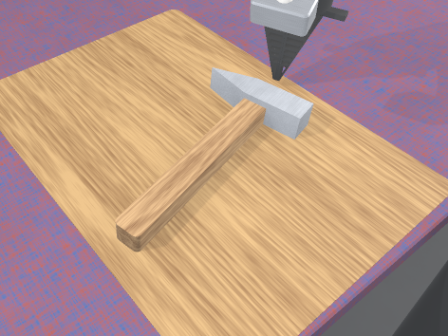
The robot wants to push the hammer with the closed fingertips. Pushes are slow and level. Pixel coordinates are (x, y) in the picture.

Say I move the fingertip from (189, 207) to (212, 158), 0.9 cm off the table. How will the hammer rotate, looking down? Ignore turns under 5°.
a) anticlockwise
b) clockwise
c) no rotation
b
